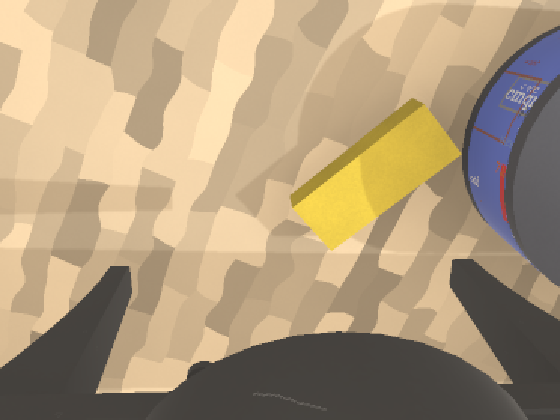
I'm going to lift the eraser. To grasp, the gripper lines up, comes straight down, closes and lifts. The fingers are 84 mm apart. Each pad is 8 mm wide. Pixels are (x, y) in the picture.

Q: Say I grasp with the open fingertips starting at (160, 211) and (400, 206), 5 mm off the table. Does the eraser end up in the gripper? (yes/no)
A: no
